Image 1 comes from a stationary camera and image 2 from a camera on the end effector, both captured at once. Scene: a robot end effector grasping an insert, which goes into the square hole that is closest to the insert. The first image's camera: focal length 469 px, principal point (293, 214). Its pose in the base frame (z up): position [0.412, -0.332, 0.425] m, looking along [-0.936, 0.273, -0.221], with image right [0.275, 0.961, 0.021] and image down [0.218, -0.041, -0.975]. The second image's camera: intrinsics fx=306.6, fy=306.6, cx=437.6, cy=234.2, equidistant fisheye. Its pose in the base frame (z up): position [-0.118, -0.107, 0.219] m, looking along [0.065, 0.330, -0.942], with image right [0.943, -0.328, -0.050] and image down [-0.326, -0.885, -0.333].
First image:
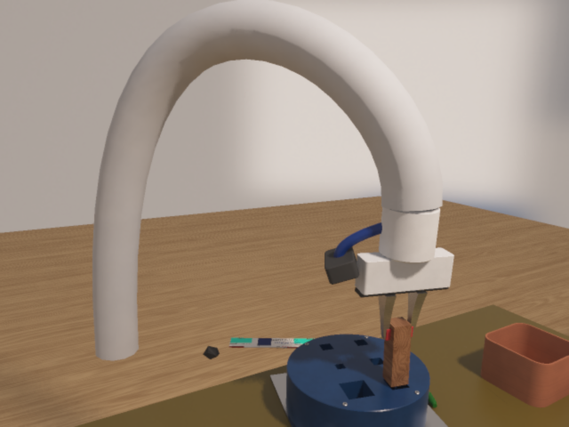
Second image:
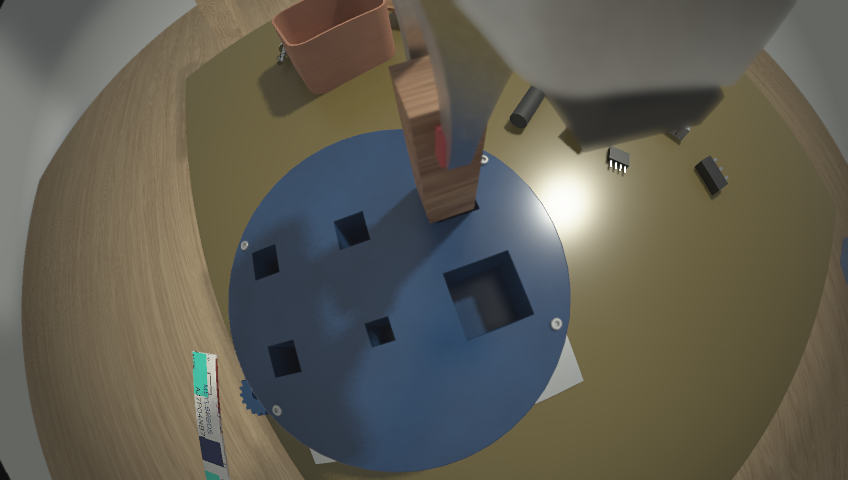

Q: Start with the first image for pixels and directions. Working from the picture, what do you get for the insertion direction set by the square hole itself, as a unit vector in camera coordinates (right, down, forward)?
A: [-0.02, 0.98, 0.22]
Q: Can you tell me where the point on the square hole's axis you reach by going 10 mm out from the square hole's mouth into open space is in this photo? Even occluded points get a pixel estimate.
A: (396, 376)
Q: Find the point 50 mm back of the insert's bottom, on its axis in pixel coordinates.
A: (397, 346)
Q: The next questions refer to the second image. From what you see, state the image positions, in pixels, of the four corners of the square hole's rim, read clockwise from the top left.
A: (420, 184), (462, 170), (479, 208), (435, 224)
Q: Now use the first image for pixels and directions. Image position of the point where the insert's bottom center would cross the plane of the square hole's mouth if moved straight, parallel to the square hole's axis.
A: (395, 382)
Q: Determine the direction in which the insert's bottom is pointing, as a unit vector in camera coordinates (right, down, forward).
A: [0.00, 0.97, 0.23]
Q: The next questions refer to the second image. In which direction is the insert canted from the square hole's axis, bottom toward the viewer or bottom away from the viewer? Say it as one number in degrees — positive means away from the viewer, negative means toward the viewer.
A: 1
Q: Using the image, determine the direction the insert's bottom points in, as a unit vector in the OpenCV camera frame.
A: [0.04, 0.31, 0.95]
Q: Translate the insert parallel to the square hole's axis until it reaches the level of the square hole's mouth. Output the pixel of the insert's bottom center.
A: (444, 198)
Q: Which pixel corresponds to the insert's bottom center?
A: (444, 196)
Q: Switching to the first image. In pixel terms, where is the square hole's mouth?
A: (396, 383)
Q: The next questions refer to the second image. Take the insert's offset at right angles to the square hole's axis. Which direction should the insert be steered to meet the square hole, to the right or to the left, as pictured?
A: It should be steered to the right.
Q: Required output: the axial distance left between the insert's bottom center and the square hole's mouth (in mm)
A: 3 mm
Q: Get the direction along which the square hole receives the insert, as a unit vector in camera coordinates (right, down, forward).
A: [0.05, 0.33, 0.94]
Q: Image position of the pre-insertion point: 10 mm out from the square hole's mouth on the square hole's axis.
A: (449, 187)
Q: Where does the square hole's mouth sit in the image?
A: (449, 196)
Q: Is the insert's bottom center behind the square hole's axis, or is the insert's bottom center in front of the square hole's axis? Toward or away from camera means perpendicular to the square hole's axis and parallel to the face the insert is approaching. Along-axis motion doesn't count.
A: in front
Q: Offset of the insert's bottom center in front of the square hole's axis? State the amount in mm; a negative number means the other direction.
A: 1
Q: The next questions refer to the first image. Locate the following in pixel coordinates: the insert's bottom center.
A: (395, 380)
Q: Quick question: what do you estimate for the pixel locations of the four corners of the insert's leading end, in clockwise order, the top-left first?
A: (382, 376), (399, 373), (408, 384), (391, 387)
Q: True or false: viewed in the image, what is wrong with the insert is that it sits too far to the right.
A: False
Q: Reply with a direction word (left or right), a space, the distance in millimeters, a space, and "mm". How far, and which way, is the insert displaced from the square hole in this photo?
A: left 2 mm
